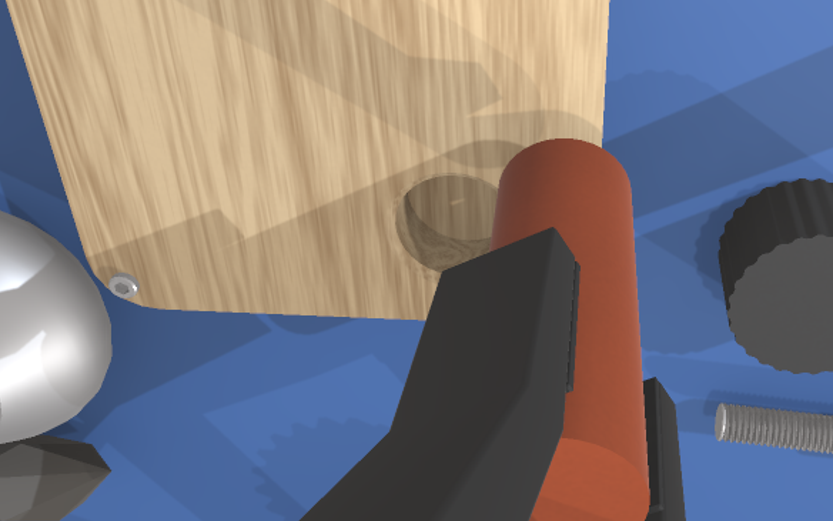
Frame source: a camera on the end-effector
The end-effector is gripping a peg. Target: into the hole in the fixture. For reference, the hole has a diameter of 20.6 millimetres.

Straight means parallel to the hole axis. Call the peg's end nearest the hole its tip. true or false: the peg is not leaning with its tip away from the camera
true

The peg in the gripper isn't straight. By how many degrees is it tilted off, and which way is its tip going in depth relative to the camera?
2°, tip toward the camera

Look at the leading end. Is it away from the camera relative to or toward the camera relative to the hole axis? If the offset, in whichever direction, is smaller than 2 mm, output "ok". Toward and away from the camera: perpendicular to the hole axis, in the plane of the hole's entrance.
Toward

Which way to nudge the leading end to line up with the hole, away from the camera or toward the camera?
Away

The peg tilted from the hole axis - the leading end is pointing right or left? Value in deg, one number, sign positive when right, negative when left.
-2

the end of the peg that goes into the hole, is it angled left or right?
left
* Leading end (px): (564, 195)
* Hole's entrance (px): (455, 232)
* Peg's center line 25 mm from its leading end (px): (560, 304)
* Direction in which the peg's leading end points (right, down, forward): [-0.01, -0.58, 0.82]
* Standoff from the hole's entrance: 0.009 m
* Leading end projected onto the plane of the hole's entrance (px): (567, 166)
